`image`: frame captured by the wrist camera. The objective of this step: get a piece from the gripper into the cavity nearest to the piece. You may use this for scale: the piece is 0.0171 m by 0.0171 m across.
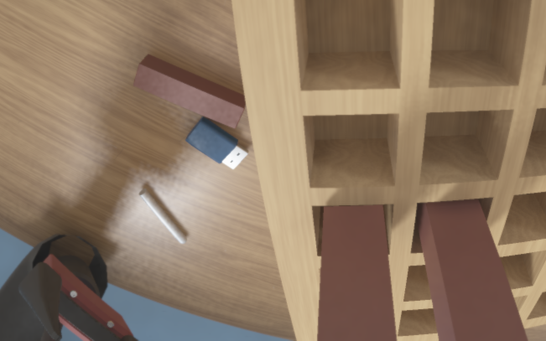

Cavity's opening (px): x=353, y=232
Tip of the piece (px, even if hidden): x=353, y=224
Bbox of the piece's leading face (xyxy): [326, 204, 380, 241]
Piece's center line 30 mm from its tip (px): x=356, y=307
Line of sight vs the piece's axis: 47°
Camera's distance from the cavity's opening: 12.6 cm
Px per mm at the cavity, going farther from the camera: 2.1
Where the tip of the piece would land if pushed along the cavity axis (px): x=353, y=223
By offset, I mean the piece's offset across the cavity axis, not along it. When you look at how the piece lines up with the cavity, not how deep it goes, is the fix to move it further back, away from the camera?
Yes
